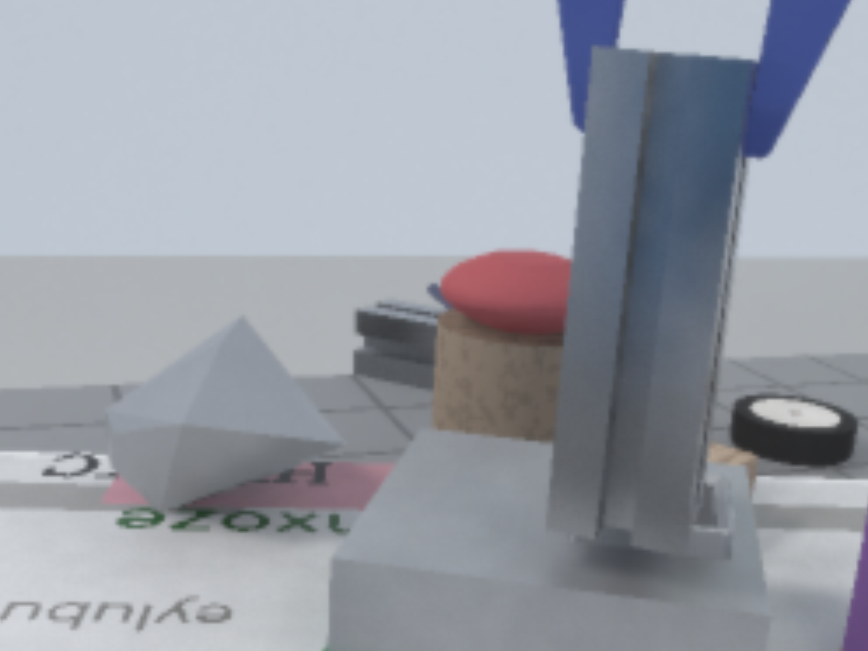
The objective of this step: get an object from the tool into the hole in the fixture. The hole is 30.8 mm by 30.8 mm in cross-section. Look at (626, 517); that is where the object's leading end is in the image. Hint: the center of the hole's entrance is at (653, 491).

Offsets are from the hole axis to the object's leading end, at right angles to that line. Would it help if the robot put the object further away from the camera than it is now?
Yes
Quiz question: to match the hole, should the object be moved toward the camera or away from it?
Away from it
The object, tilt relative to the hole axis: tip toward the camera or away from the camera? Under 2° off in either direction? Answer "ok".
ok
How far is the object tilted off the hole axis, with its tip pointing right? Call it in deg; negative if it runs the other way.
0
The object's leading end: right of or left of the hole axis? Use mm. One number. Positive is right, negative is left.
-5.6
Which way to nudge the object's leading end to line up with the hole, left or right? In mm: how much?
right, 5.6 mm
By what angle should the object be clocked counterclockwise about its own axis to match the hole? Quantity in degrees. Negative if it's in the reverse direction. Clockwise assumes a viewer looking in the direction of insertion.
9
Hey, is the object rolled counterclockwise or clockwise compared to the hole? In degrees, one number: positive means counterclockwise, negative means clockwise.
-9
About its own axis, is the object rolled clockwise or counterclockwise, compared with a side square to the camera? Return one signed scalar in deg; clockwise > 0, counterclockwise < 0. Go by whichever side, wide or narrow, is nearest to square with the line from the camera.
8
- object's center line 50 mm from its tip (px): (652, 301)
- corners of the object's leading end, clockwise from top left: (577, 483), (701, 506), (682, 556), (545, 529)
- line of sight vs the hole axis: 69°
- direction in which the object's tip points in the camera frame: [-0.09, 0.95, 0.30]
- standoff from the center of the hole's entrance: 1.2 mm
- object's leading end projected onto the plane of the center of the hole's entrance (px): (625, 522)
